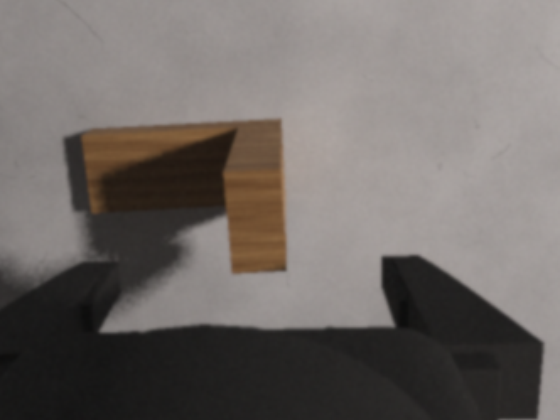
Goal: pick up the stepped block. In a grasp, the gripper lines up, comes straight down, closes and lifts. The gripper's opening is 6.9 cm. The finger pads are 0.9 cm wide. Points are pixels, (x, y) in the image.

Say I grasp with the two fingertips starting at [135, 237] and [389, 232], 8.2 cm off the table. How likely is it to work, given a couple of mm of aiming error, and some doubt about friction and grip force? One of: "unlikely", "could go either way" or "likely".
unlikely
